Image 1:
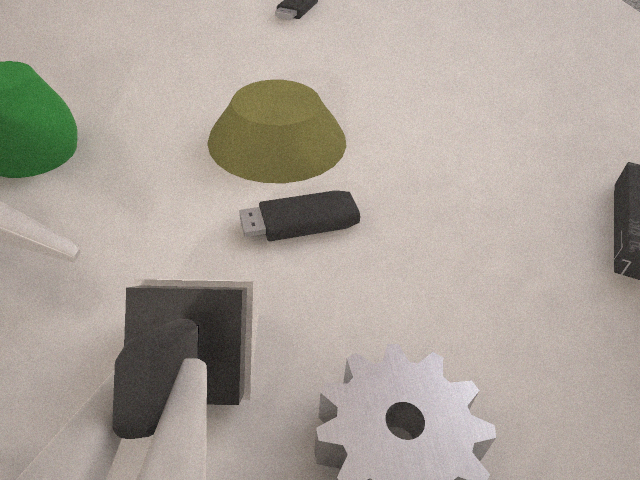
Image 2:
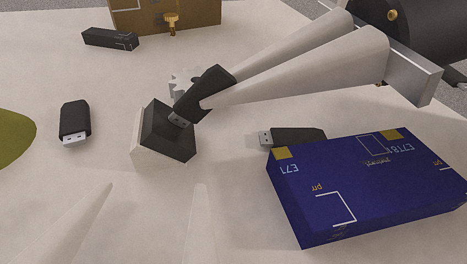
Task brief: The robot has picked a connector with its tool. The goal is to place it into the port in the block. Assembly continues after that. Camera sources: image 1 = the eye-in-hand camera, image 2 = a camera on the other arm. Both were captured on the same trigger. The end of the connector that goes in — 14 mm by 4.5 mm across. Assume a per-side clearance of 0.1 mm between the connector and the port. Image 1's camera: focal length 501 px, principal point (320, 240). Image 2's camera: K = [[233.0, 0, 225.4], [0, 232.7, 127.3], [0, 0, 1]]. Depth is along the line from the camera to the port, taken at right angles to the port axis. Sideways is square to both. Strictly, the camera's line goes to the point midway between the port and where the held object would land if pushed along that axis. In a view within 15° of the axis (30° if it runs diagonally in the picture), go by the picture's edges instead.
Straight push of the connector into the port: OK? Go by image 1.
Yes. It's lined up and straight, so push it straight in.
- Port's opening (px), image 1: (189, 349)
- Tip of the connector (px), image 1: (189, 350)
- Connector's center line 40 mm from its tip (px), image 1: (146, 383)
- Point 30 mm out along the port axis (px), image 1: (160, 372)
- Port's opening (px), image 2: (176, 123)
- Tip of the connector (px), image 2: (176, 123)
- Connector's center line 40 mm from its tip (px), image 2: (216, 83)
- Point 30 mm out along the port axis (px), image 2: (205, 94)
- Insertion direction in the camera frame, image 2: [-0.69, 0.60, 0.41]
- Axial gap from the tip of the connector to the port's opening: 0.2 mm
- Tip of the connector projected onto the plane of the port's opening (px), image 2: (176, 123)
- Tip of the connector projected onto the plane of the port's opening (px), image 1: (189, 350)
